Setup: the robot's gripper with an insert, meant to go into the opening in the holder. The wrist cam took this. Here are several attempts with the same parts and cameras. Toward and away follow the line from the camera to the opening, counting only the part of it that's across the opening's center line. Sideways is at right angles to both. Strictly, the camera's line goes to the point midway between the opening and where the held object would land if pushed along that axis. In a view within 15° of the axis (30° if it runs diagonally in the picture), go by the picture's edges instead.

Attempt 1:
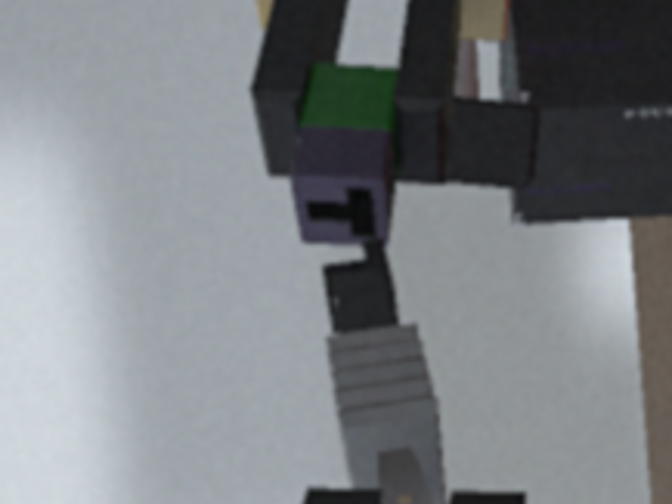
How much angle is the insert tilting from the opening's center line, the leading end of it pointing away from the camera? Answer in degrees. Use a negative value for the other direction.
16
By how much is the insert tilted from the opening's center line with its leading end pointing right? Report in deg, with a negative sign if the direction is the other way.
-11
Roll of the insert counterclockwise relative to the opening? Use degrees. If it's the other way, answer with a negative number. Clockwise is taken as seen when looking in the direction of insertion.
2
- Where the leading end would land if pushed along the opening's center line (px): (362, 214)

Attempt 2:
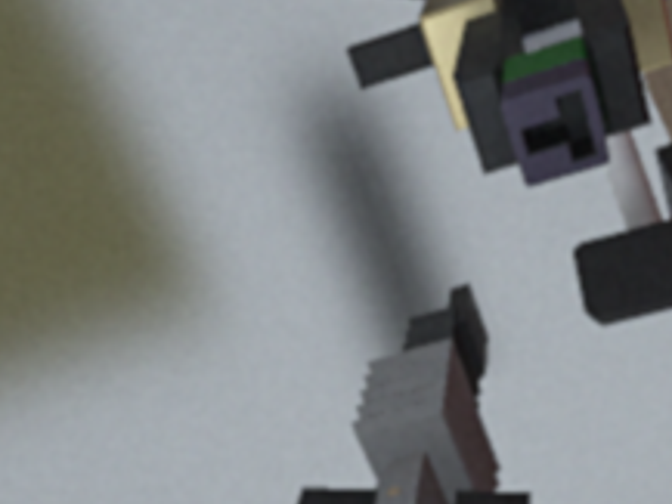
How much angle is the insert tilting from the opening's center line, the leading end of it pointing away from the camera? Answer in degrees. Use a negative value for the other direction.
0
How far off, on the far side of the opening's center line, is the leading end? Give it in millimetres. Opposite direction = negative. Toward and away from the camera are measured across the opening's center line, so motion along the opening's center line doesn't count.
29.2
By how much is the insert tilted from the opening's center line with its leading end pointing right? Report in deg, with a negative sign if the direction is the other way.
0
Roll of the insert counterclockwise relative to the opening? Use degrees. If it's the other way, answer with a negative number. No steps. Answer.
0
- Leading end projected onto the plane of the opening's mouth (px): (456, 269)

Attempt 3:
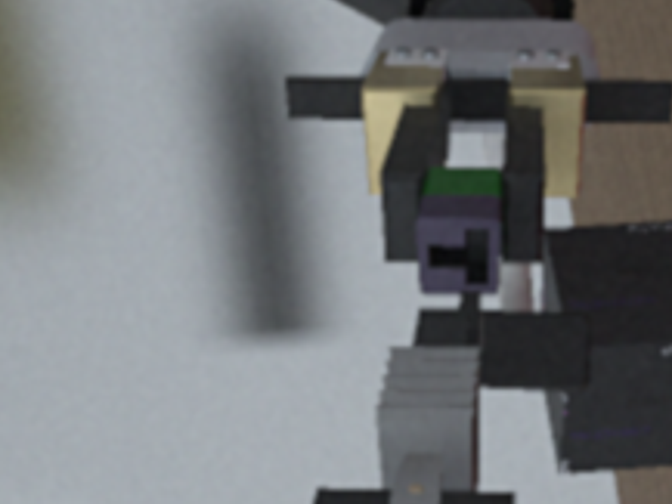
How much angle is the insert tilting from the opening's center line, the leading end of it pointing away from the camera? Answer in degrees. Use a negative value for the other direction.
0
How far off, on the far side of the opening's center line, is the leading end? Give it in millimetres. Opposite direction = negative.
0.0
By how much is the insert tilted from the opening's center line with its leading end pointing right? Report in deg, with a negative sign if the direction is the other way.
0
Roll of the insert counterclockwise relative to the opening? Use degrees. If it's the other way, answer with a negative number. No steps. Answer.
0
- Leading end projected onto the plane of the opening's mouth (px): (458, 257)

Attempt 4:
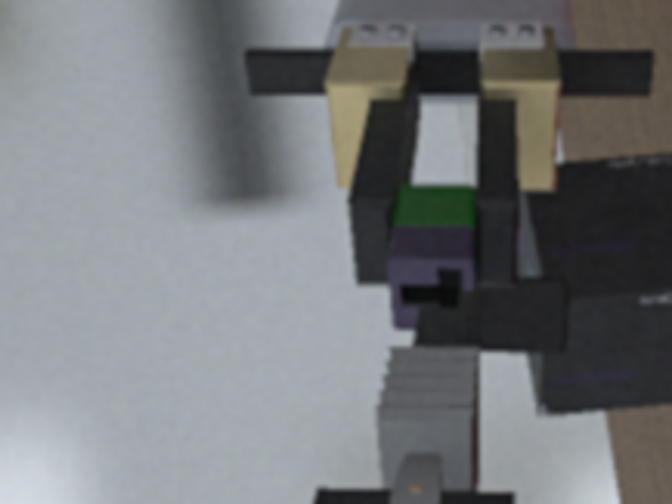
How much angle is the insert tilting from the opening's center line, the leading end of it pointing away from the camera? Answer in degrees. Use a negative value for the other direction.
7
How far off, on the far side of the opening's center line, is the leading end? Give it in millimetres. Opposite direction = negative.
-7.3
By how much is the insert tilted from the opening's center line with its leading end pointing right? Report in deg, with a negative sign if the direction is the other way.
2
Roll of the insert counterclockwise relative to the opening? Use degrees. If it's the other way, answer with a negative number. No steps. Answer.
0
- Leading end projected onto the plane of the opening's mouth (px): (453, 267)

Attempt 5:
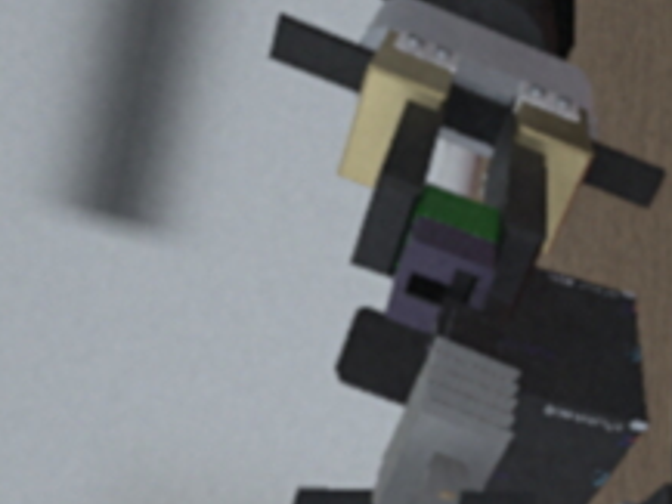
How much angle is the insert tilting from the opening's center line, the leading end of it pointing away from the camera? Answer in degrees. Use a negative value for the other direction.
-1
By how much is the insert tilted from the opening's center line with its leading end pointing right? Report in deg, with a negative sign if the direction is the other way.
2
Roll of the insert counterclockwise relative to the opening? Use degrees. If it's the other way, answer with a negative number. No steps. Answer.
-3
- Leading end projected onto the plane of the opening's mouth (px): (471, 298)

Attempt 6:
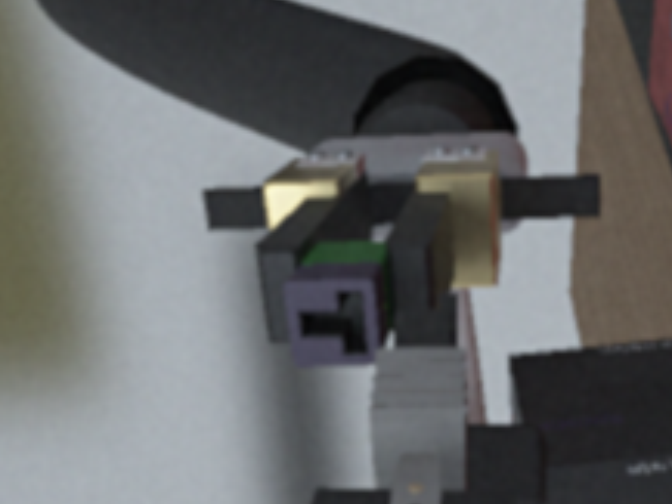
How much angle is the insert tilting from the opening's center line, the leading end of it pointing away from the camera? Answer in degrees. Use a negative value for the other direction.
-7
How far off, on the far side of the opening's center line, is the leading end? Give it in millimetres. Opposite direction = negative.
-10.2
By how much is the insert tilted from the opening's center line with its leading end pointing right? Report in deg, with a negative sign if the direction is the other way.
-8
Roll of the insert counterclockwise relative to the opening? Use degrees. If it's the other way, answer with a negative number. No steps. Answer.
-3
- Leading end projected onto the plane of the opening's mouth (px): (429, 315)

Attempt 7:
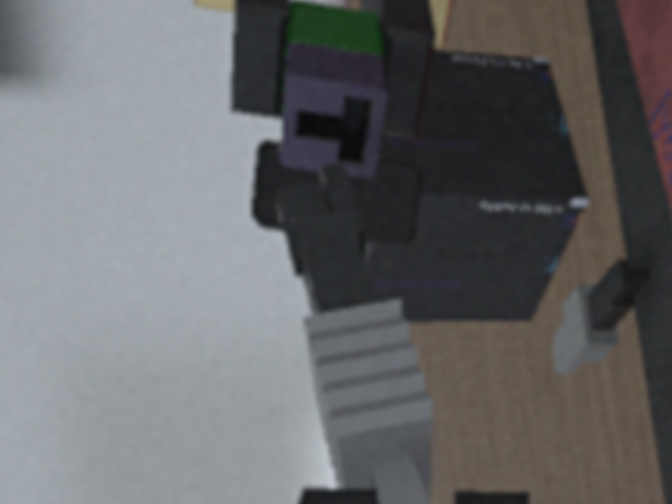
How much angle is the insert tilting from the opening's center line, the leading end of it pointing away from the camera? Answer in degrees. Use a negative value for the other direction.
-12
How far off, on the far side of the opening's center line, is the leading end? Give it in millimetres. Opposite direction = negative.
1.6
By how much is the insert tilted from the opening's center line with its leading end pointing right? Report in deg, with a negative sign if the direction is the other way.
-11
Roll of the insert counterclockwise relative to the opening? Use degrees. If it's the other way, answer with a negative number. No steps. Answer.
12
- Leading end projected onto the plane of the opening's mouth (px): (310, 136)

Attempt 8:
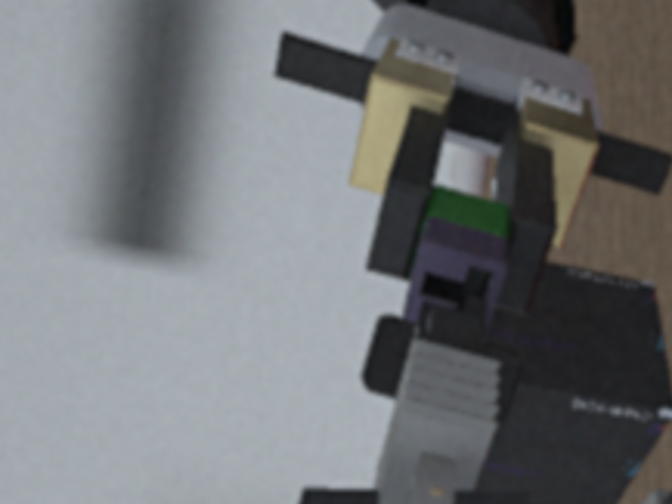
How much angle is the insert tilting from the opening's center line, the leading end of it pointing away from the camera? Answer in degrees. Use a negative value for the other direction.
0
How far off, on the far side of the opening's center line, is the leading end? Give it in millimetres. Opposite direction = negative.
0.2
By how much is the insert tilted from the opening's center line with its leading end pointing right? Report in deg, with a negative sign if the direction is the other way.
0
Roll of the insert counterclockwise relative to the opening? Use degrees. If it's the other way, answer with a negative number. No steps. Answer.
0
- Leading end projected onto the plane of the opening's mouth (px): (453, 293)
